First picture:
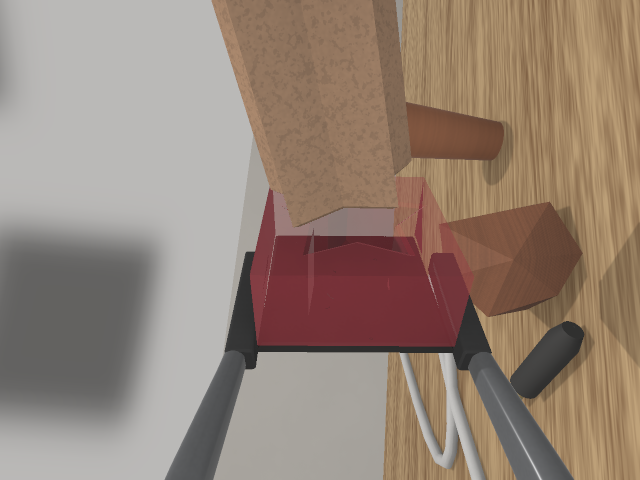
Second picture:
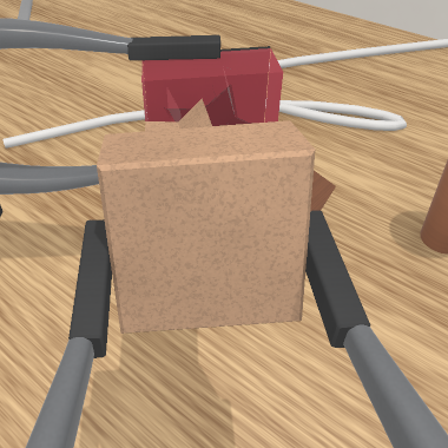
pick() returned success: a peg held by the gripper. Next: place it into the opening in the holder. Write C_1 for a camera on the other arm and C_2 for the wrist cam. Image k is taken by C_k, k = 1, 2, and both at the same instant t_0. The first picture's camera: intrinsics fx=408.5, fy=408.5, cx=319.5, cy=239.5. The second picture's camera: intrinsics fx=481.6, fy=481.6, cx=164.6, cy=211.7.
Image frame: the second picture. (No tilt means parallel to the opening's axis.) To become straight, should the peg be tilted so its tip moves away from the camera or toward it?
It should be tilted so its tip moves toward the camera.
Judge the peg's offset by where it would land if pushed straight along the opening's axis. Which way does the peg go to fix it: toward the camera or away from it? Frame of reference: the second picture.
Away from the camera, 5.4 mm.
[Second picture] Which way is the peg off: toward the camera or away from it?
Toward the camera, 5.4 mm.
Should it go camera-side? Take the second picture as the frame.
No.
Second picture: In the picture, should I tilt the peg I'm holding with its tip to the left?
No
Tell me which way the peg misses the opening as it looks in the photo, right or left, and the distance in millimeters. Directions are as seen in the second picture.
Left, 9.4 millimeters
